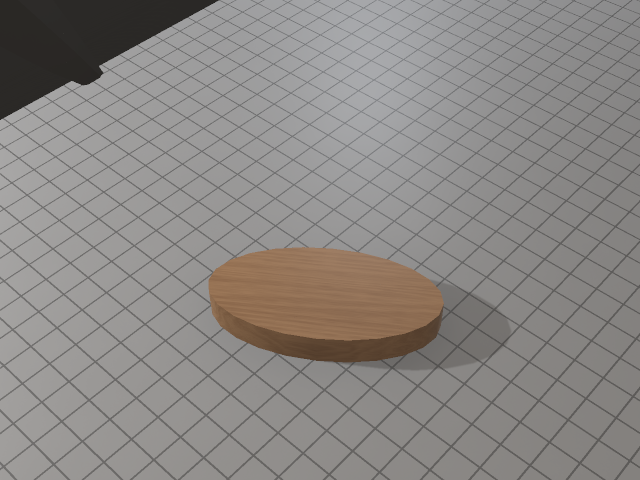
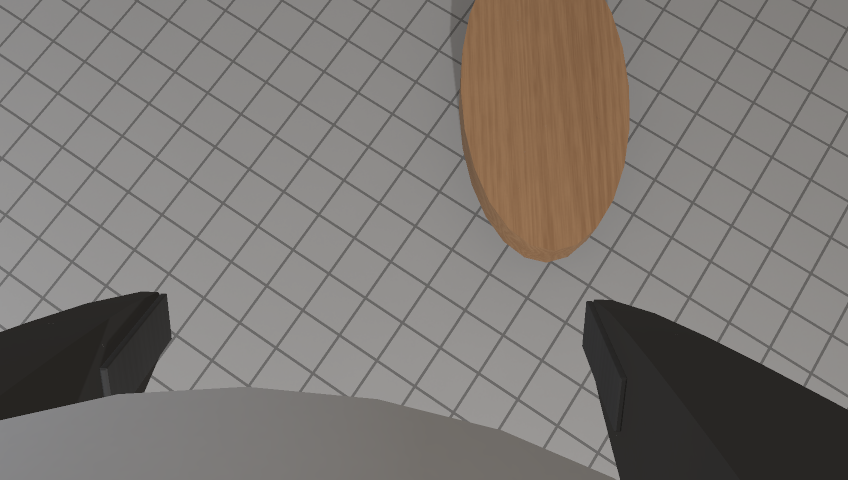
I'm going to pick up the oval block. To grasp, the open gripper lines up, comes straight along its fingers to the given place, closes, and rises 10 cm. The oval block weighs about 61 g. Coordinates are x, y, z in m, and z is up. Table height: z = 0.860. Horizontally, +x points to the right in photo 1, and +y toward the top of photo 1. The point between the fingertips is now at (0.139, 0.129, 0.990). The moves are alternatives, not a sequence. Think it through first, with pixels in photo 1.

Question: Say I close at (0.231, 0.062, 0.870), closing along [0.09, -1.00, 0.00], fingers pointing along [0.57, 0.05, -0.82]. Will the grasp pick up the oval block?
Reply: Open fingertips: (317, 247) and (330, 363)
Their height above the table: 0.010 m
Way in: clear.
The fingers overlap it by 0.013 m from their tips.
Width at the pads: 0.062 m
Once gripped, the pads press on it about 5° from head-on.
Weight: about 61 g
Center of mass: (324, 302)
The pads can hold that.
Answer: Yes

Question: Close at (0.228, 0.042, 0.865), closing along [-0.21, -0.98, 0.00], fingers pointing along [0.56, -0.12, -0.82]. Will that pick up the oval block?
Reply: Open fingertips: (300, 403) and (333, 283)
Their height above the table: 0.005 m
Way in: a finger hits the oval block at (307, 263).
Answer: No.

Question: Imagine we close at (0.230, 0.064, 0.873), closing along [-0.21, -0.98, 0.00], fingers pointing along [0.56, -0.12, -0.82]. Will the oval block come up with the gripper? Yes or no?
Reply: Open fingertips: (305, 355) and (337, 242)
Their height above the table: 0.013 m
Way in: clear.
The fingers overlap it by 0.009 m from their tips.
Width at the pads: 0.059 m
Once gripped, the pads press on it head-on.
Weight: about 61 g
Center of mass: (324, 302)
The pads can hold that.
Answer: Yes

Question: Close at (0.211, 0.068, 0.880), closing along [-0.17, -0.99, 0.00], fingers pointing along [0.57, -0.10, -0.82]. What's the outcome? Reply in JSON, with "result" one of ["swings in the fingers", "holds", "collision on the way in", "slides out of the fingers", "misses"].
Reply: Open fingertips: (268, 340) and (298, 227)
Their height above the table: 0.020 m
Way in: clear.
The fingers overlap it by 0.001 m from their tips.
They meet a corner or a slope.
That's too steep for friction to hold.
Answer: {"result": "slides out of the fingers"}

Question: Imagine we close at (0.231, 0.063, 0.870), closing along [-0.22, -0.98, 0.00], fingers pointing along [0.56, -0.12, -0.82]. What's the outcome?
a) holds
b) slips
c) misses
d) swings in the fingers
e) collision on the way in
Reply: Open fingertips: (306, 360) and (338, 247)
Their height above the table: 0.010 m
Way in: clear.
The fingers overlap it by 0.013 m from their tips.
Width at the pads: 0.060 m
Once gripped, the pads press on it head-on.
Weight: about 61 g
Center of mass: (324, 302)
The pads can hold that.
Answer: a

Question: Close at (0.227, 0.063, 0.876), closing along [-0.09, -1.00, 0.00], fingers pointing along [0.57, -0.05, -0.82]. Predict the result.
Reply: Open fingertips: (307, 354) and (322, 239)
Their height above the table: 0.016 m
Way in: clear.
The fingers overlap it by 0.005 m from their tips.
Width at the pads: 0.059 m
Once gripped, the pads press on it about 5° from head-on.
Weight: about 61 g
Center of mass: (324, 302)
The pads can hold that.
Answer: It's held firmly, and lifts cleanly.
